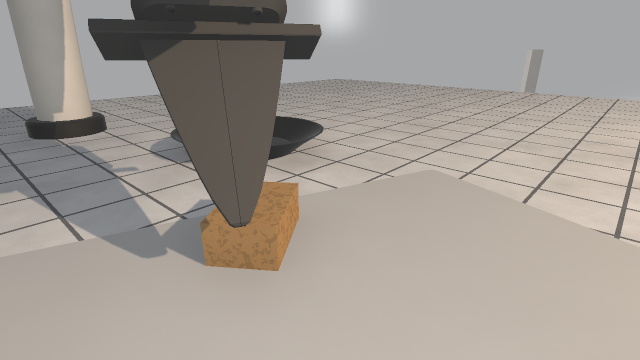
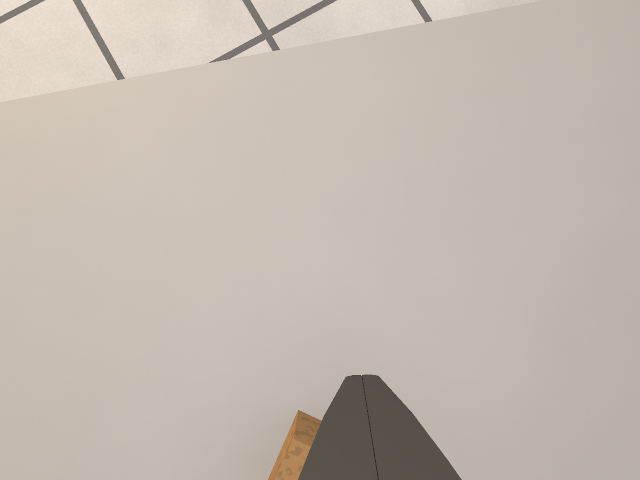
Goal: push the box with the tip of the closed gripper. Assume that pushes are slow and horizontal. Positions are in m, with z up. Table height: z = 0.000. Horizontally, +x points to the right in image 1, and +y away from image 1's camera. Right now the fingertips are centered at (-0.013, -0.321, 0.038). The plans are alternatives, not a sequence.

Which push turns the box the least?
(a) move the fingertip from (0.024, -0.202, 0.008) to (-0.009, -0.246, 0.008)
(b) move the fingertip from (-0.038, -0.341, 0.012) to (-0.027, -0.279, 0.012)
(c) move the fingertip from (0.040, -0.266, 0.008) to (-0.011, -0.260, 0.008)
(a)
